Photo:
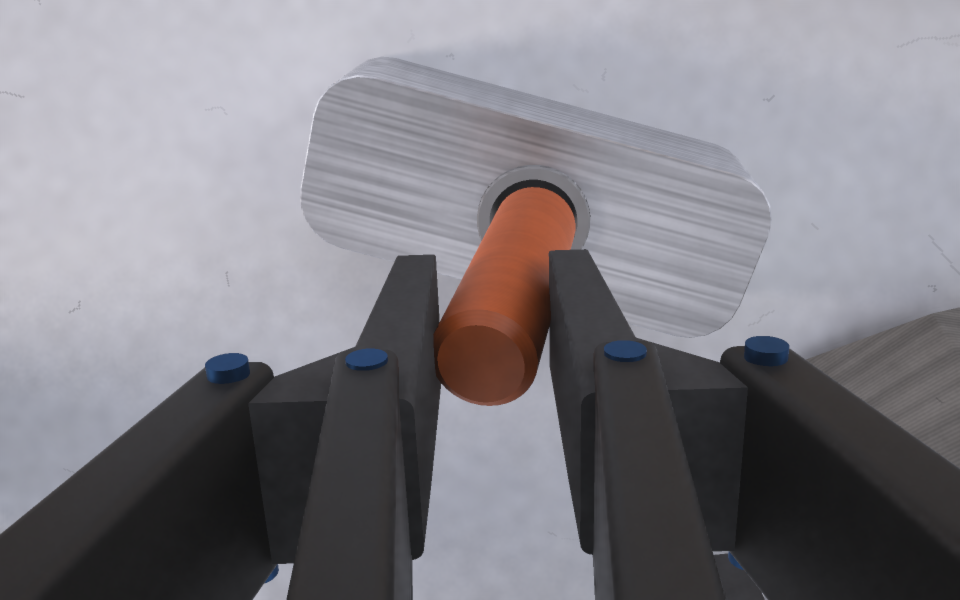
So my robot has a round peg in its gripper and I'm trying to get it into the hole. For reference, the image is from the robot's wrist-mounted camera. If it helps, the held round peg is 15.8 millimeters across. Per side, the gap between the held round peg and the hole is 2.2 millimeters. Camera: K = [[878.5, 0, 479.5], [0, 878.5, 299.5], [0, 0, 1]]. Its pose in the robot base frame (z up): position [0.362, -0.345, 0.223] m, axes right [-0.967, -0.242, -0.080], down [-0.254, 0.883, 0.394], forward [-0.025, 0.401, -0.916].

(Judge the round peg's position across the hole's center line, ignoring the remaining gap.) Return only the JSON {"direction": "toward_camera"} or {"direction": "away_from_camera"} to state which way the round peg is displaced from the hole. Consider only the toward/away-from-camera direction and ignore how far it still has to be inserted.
{"direction": "toward_camera"}
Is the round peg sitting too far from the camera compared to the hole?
No
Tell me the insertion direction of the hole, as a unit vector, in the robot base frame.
[0.00, 0.00, -1.00]
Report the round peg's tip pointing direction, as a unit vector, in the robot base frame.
[-0.10, -0.08, -0.99]
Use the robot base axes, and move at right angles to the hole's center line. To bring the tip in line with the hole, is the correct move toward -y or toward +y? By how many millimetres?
8 mm +y
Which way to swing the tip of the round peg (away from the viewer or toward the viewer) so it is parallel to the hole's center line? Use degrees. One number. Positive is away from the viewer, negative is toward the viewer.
3
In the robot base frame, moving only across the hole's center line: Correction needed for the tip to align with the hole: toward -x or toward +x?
-x
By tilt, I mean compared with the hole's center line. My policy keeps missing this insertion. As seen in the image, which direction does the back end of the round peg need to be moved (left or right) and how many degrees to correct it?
Right, 7 degrees
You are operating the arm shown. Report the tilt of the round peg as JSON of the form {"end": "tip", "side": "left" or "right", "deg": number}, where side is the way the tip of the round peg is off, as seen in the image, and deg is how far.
{"end": "tip", "side": "right", "deg": 7}
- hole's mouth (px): [533, 222]
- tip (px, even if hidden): [536, 222]
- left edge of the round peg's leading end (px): [504, 219]
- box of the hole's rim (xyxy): [489, 179, 577, 263]
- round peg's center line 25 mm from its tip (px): [515, 274]
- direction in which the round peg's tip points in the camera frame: [0.20, -0.44, 0.88]
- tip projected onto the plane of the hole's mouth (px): [538, 186]
